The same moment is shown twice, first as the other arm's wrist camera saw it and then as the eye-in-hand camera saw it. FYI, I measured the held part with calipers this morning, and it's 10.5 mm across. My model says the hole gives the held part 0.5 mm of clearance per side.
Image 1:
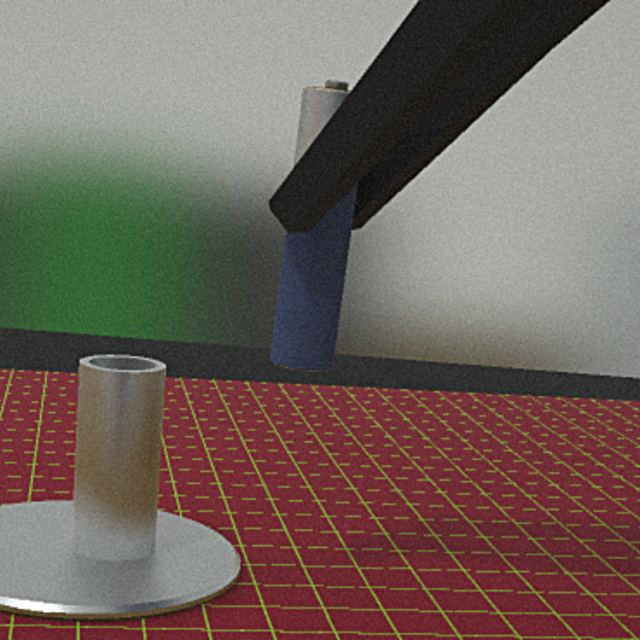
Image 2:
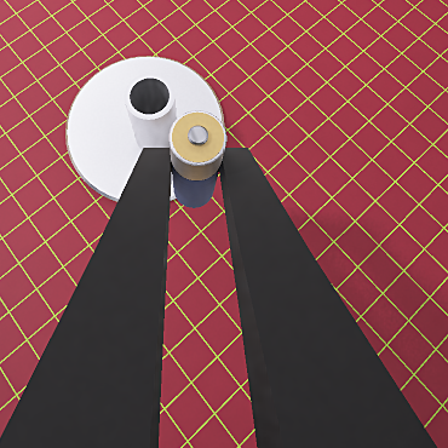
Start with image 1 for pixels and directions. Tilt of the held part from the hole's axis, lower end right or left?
left
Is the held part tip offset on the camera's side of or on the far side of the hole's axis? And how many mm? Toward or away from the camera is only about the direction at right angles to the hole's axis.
5.1 mm to the camera's side
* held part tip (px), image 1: [301, 365]
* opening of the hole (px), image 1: [123, 363]
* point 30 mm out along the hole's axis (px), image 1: [132, 182]
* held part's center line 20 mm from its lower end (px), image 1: [316, 244]
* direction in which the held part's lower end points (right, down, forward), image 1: [-0.11, 0.96, 0.27]
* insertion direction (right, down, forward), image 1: [-0.08, 0.96, 0.27]
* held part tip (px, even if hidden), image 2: [193, 187]
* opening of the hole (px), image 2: [149, 95]
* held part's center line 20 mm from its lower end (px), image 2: [195, 169]
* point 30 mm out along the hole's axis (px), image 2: [140, 43]
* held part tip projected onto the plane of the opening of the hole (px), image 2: [193, 190]
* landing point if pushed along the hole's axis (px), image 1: [299, 382]
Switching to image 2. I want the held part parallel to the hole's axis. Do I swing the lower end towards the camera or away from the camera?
towards
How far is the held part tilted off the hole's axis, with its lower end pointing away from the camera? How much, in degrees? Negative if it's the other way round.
2
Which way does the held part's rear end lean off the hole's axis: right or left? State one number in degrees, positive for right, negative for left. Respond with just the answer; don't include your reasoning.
0
